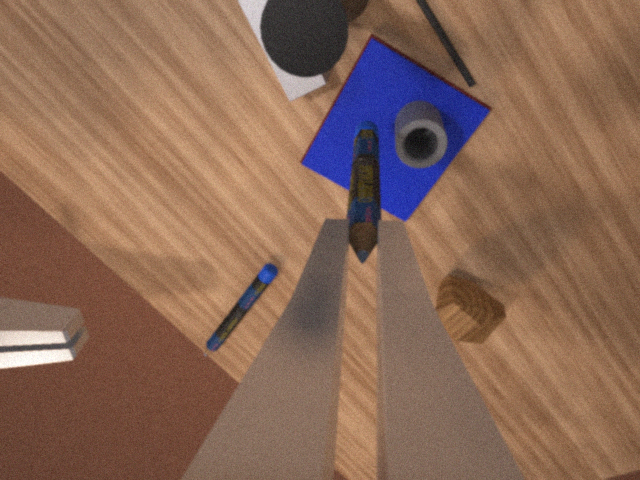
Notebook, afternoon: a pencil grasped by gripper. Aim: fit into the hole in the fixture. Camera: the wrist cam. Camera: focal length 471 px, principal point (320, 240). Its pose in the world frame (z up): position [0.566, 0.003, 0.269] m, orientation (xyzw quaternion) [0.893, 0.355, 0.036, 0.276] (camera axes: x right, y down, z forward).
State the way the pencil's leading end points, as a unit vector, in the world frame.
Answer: [-0.02, -0.03, -1.00]
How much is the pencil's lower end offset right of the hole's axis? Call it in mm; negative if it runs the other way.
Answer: -25.4
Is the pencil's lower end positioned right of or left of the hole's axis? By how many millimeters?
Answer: Left, 25.4 mm
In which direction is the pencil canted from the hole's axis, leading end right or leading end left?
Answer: Left
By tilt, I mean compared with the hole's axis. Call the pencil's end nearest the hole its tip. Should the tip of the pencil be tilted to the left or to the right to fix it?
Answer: The tip should be tilted to the right.
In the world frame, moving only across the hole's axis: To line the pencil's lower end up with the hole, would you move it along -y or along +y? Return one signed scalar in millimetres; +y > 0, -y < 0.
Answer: 10.4
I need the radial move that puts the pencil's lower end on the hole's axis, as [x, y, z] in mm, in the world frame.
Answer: [25.8, 10.4, 0.0]
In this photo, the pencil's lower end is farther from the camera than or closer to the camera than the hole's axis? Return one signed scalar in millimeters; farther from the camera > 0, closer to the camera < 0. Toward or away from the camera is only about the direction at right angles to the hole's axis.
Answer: -11.5
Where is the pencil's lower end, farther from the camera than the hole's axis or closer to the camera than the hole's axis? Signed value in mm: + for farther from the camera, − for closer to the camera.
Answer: -11.5
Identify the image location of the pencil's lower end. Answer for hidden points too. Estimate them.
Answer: (366, 131)
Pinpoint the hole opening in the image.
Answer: (421, 144)
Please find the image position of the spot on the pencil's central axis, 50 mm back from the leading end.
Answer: (365, 174)
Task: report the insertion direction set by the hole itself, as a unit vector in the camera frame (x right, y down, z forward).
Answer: [0.13, -0.52, 0.85]
